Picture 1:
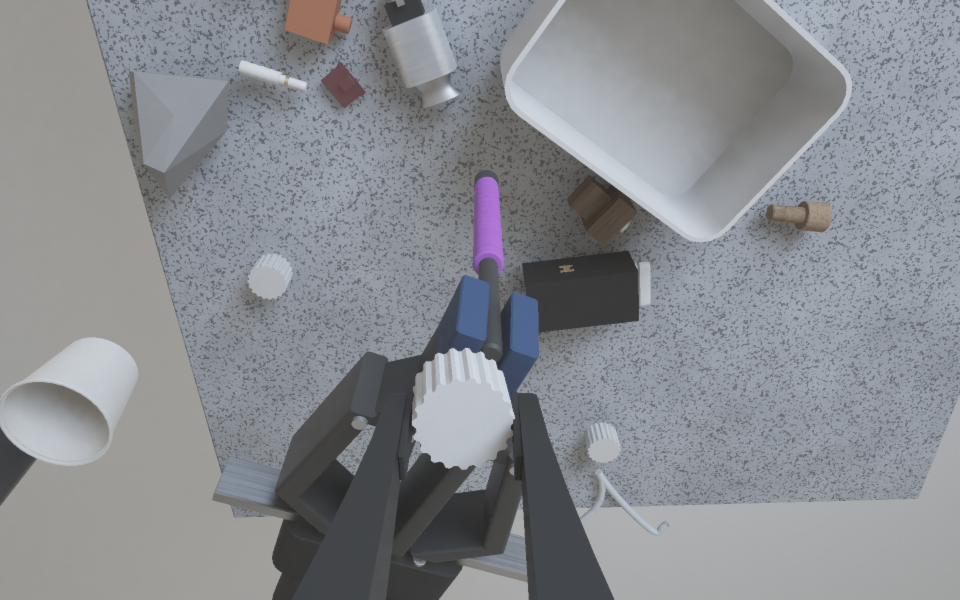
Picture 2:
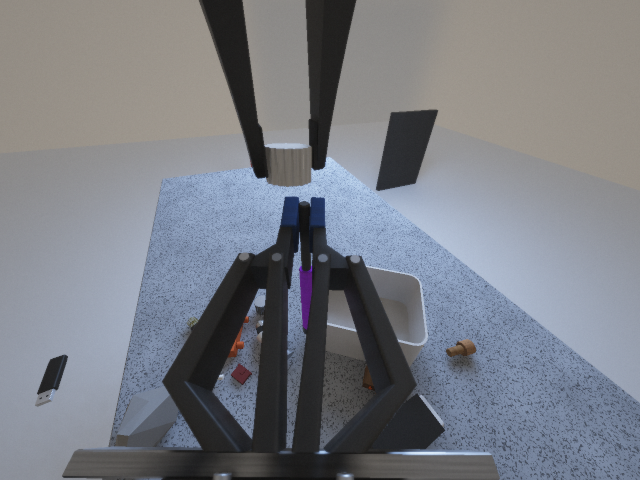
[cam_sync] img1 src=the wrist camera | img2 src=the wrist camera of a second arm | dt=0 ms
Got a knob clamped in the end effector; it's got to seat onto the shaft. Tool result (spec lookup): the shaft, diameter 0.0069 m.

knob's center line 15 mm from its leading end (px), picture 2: (288, 150)
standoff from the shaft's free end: 15.5 mm
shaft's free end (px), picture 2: (304, 203)

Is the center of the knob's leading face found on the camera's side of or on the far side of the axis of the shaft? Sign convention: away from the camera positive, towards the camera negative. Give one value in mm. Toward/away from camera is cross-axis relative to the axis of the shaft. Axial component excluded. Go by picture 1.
0.5
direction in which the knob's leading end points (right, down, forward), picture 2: [-0.02, 0.88, 0.47]
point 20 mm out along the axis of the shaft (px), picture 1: (491, 400)
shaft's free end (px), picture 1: (490, 355)
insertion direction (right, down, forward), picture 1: [0.00, -0.49, 0.87]
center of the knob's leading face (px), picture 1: (459, 390)
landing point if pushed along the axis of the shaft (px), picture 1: (461, 356)
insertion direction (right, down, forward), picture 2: [-0.01, 0.77, 0.64]
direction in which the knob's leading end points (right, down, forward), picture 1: [-0.08, -0.32, 0.94]

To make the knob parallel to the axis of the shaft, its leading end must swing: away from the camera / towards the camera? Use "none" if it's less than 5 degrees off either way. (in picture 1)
towards

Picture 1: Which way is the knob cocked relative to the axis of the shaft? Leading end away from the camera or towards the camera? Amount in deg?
away, 10 degrees

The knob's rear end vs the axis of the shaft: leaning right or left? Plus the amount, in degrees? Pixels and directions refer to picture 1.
right, 5 degrees

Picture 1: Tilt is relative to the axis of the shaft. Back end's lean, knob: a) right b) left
a
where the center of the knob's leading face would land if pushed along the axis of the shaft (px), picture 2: (291, 206)
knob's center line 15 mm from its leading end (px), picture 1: (463, 420)
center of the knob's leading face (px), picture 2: (289, 180)
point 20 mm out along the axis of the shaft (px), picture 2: (302, 170)
